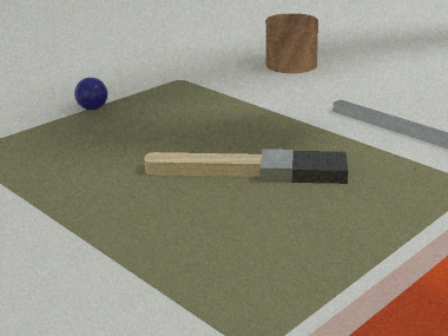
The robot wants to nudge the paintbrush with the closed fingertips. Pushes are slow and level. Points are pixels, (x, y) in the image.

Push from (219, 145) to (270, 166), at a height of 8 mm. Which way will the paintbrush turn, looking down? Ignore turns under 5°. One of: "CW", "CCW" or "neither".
neither
